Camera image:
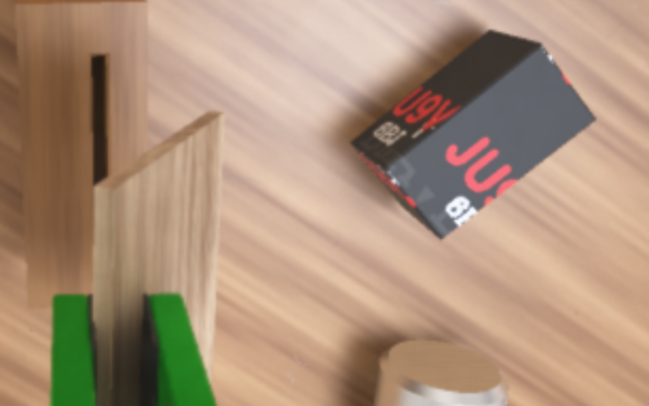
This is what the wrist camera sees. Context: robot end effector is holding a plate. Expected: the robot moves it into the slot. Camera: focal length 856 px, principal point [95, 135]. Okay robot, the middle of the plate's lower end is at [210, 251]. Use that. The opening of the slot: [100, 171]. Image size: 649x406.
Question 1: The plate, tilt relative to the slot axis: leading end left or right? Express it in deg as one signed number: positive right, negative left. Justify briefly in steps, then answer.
Leading end at [210, 251]
30 mm back along its center line: [147, 325]
If it were straight, that would be at [248, 336]
The difference has a component of 93.5 px left
At about 7.39 px/mm, that's 93.5 / 7.39 = 12.7 mm
Its back end leans asin(12.7 / 30) = 25° that way, so its leading end points right
=> 25
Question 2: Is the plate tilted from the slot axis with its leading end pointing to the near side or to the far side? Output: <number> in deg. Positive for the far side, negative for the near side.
9
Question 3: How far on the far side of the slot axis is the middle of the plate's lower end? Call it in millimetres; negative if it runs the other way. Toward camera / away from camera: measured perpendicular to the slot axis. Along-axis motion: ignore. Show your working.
Leading end at [210, 251], slot at [100, 171]
Gap along the axis ≈ 38.1 mm
Pushed straight in, it lands at [180, 182]
Its miss has a component of 34.1 px to the far side
Scale that way ≈ 4.53 px/mm
Offset = 34.1 / 4.53 = 7.5 mm
=> 7.5
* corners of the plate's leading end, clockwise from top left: [209, 110], [225, 111], [212, 382], [197, 378]
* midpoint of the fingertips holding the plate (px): [116, 359]
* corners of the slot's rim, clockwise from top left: [91, 56], [106, 55], [109, 278], [95, 279]
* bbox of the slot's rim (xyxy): [91, 55, 109, 279]
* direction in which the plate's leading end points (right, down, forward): [0.41, -0.22, 0.89]
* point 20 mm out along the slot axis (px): [105, 202]
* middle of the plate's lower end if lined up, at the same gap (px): [110, 237]
